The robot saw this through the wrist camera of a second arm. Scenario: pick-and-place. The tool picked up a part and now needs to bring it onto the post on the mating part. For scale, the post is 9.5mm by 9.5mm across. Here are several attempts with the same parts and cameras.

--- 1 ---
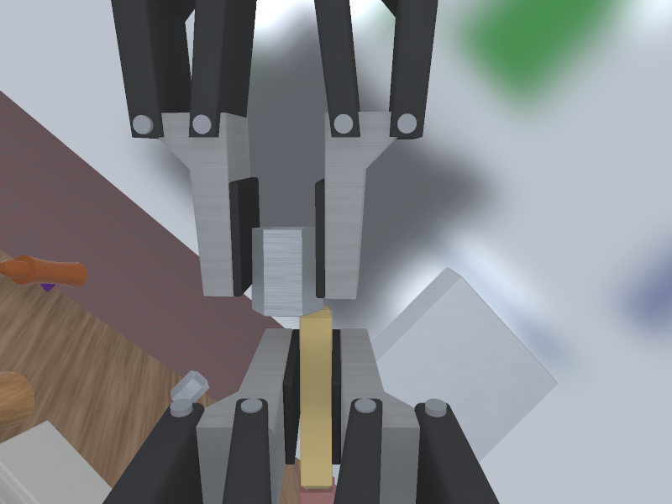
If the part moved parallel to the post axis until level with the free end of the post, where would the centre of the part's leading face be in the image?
(287, 310)

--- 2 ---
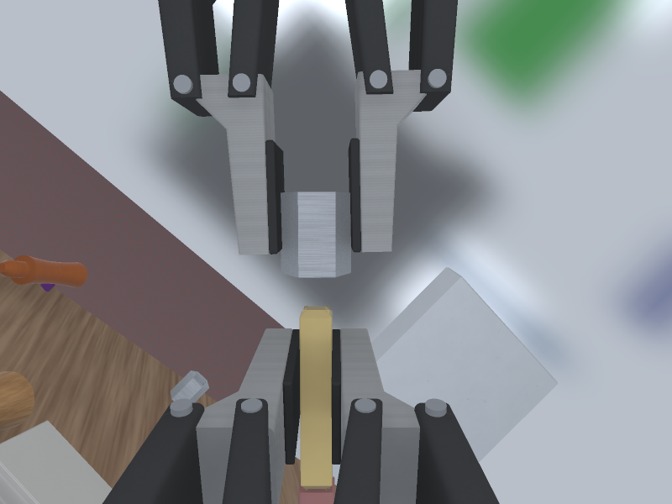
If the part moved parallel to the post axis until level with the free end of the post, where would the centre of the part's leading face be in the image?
(316, 307)

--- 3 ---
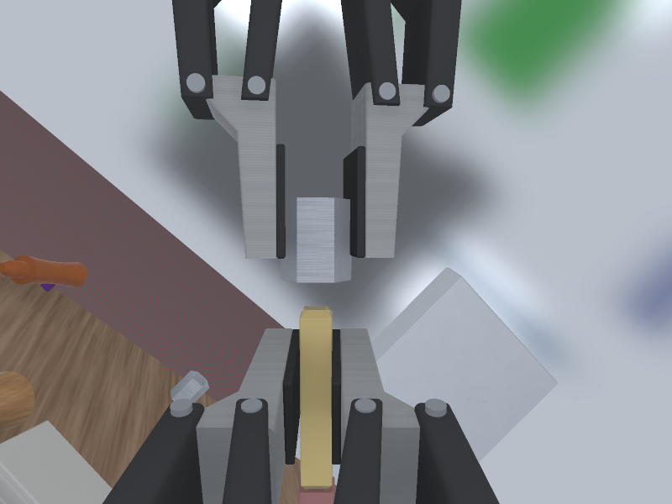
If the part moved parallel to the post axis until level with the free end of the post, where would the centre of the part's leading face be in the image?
(316, 308)

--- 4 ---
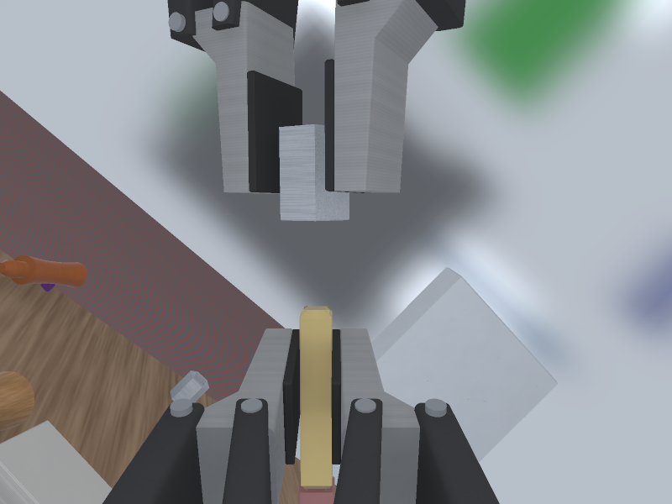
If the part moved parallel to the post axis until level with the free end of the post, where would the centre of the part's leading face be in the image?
(315, 316)

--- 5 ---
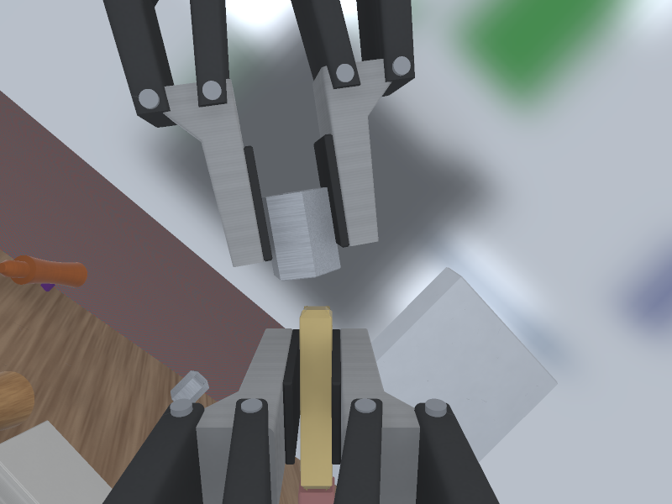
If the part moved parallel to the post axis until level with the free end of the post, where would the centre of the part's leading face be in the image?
(307, 308)

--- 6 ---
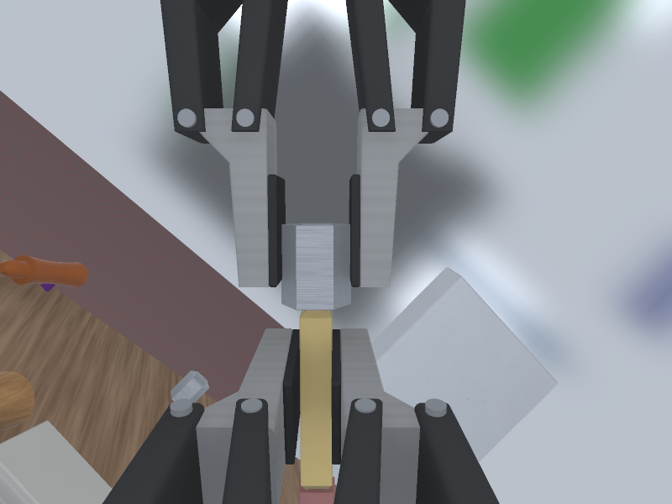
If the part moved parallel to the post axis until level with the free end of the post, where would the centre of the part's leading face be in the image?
(316, 308)

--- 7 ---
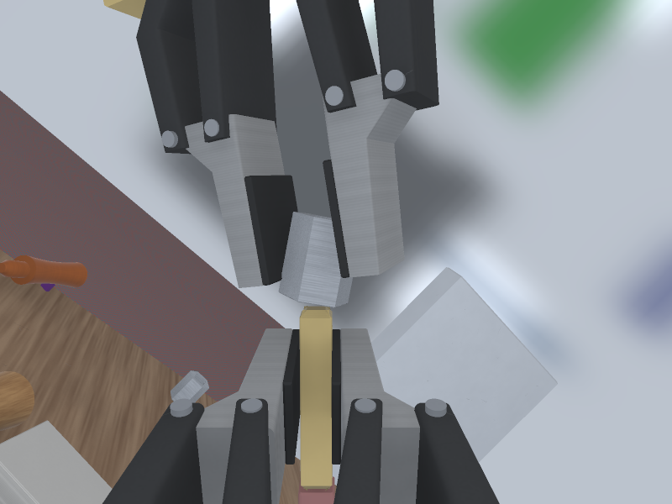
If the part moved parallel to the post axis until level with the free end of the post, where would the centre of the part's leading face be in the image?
(313, 309)

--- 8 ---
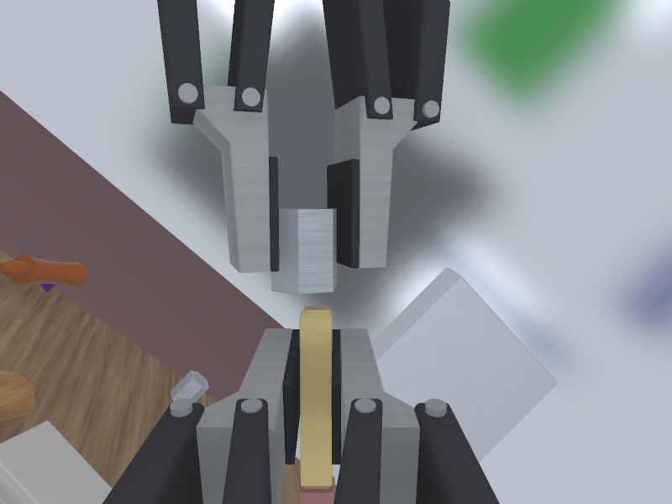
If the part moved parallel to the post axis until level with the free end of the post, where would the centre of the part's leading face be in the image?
(305, 307)
